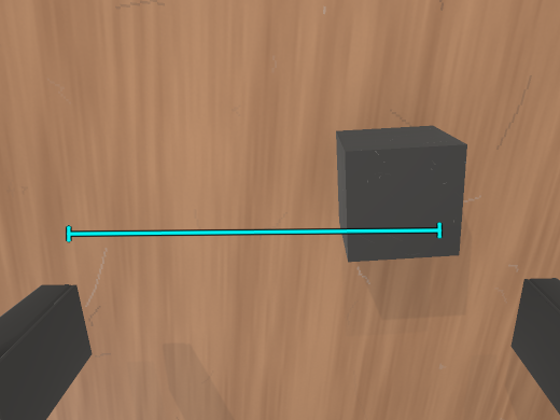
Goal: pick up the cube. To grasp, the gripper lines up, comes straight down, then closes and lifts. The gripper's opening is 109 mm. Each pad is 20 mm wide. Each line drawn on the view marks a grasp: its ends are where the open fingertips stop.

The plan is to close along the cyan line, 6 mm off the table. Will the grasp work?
No.
